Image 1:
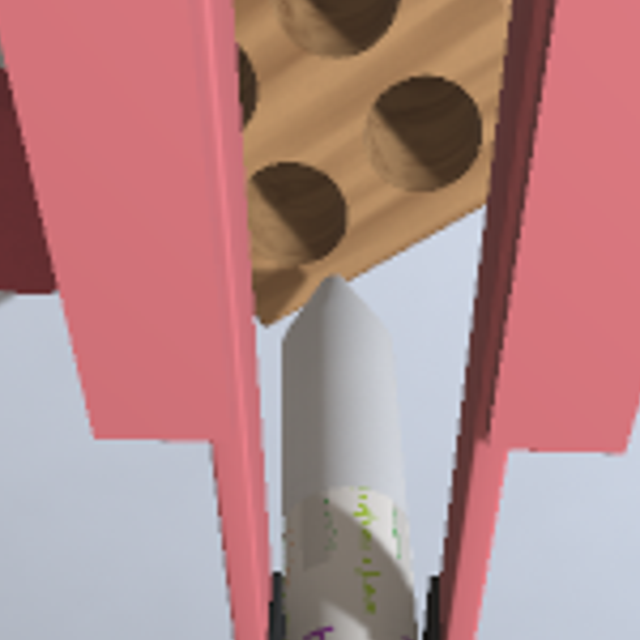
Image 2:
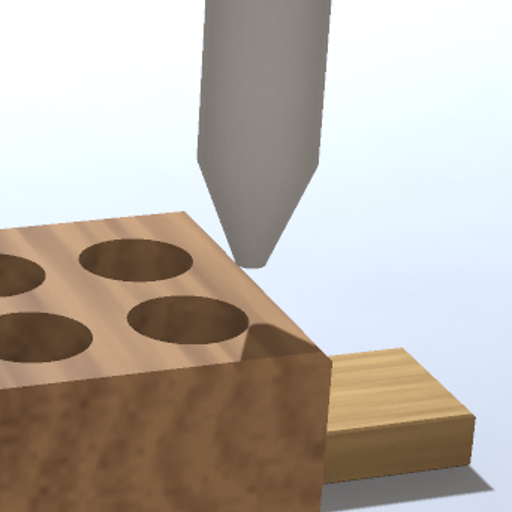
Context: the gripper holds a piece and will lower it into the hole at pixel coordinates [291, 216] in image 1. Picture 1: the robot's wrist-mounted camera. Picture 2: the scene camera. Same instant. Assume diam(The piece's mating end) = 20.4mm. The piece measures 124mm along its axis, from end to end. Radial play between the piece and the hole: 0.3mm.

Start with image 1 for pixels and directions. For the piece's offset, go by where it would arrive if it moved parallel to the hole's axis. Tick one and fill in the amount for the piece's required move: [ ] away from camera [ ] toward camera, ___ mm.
Toward camera, 8.5 mm

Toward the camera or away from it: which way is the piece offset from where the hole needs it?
Away

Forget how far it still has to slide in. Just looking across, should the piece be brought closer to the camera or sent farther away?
closer

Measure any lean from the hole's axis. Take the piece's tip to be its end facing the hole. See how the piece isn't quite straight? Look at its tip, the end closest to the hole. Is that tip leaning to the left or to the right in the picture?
Left

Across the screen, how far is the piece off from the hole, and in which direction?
8.2 mm to the right

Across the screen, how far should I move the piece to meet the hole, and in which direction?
8.2 mm to the left
